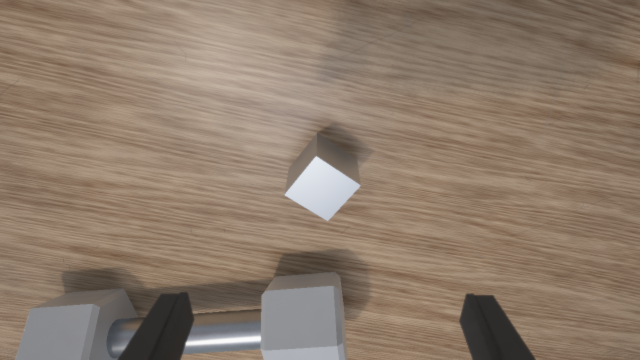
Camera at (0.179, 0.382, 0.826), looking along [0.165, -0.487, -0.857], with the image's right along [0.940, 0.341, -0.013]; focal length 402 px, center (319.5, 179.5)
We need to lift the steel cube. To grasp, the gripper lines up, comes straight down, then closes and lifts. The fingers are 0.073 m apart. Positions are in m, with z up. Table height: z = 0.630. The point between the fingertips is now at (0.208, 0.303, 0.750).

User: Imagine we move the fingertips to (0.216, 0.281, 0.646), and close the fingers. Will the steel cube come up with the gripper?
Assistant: Yes.

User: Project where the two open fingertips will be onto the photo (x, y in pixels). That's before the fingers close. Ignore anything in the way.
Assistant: (256, 179) and (396, 179)

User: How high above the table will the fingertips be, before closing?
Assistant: 0.016 m

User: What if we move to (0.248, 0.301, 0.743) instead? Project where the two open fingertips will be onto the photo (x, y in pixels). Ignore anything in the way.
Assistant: (327, 321) and (568, 323)

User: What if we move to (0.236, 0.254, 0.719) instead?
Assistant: (259, 339) and (438, 340)

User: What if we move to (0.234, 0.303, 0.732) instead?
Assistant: (285, 279) and (514, 280)

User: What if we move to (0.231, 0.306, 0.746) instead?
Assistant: (276, 303) and (533, 304)

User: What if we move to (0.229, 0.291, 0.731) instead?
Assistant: (264, 296) and (482, 297)

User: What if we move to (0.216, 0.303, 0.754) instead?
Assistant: (216, 323) and (491, 325)

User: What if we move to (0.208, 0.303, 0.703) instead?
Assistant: (228, 205) and (424, 205)
